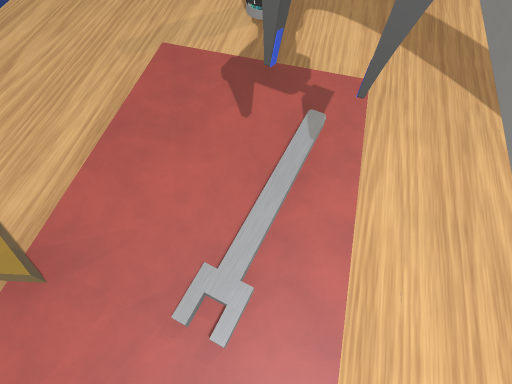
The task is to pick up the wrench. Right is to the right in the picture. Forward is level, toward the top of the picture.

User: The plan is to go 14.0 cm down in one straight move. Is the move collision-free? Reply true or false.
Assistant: false
